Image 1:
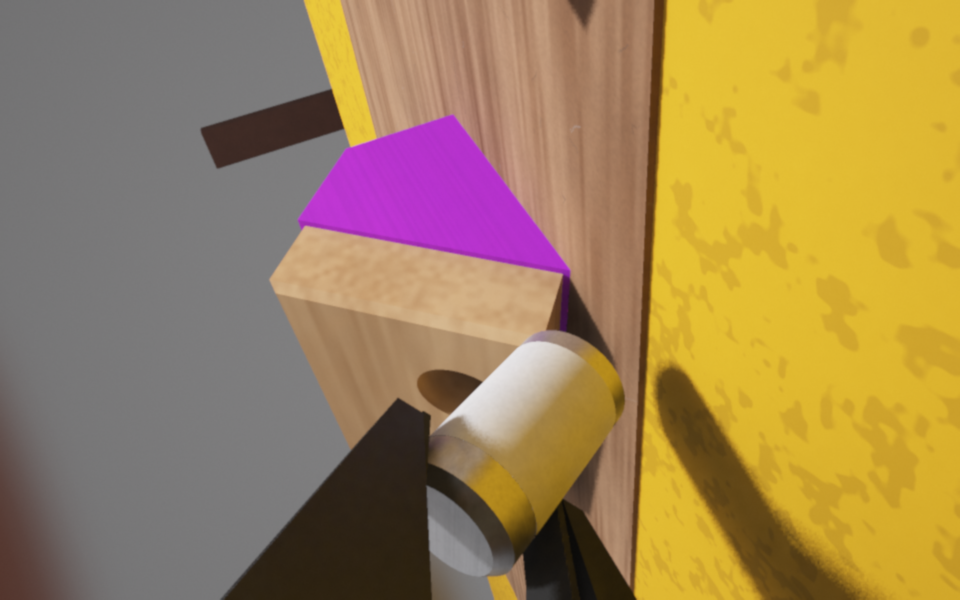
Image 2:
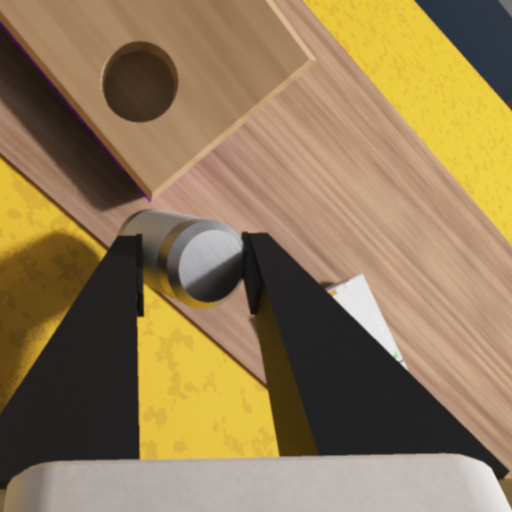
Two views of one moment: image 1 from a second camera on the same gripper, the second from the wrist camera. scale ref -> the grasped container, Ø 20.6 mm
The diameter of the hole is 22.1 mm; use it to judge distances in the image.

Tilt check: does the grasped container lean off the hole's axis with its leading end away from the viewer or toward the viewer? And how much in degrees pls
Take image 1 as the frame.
away, 10°

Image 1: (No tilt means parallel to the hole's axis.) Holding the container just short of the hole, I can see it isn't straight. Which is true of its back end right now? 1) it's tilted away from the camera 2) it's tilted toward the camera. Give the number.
2

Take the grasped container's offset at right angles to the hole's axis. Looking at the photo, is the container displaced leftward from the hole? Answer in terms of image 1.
No

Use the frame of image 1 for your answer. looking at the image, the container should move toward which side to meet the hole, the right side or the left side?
the left side

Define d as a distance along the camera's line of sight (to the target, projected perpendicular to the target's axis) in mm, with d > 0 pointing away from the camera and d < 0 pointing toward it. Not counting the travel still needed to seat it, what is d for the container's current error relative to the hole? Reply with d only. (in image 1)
-40.0

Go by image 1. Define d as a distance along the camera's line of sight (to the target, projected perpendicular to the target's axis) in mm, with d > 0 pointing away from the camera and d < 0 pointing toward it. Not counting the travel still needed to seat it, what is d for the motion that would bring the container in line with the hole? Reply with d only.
40.0

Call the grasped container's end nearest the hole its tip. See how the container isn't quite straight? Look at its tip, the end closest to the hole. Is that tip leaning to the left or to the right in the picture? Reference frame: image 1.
Right

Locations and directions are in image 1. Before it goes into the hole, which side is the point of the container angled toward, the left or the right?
It's angled toward the right.

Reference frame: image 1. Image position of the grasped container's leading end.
(575, 374)

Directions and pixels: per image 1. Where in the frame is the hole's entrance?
(460, 397)

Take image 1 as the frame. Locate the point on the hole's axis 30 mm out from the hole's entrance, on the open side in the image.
(415, 518)

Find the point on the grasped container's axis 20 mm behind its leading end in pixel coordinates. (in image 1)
(512, 448)

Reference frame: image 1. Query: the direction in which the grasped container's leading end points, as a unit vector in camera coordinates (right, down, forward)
[0.58, -0.50, 0.65]

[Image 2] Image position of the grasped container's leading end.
(146, 244)

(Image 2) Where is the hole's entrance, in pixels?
(139, 82)

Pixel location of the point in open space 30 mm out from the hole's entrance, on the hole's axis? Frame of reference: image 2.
(140, 69)

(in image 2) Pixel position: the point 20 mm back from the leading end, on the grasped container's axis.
(178, 255)

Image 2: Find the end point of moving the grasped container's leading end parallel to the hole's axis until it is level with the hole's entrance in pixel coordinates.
(146, 238)

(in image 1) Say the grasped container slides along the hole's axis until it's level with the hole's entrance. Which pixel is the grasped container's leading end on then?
(586, 331)
